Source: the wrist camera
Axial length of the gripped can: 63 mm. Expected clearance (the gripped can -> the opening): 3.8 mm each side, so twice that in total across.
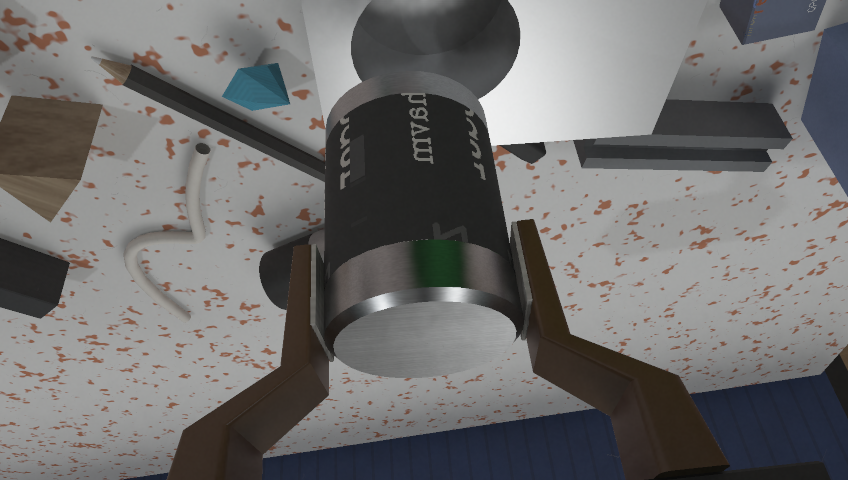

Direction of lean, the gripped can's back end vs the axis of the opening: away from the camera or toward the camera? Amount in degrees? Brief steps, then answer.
If it were straight, the gripped can would be seen about 45° from end-on
It's seen about 46° from end-on
Its back end leans 46 - 45 = 1° away from the camera, so its leading end points toward the camera
Answer: 1 degree away
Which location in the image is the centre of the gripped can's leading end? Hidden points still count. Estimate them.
(406, 127)
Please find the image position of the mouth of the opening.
(436, 49)
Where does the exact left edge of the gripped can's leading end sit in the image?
(334, 136)
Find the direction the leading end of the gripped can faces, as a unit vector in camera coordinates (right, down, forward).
[-0.08, -0.83, 0.55]
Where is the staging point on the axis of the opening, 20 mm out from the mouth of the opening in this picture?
(443, 95)
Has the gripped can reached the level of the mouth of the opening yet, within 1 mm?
No
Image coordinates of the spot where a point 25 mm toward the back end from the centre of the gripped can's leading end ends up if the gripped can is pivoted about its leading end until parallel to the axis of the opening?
(413, 200)
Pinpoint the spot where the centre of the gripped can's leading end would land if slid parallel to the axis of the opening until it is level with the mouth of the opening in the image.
(398, 53)
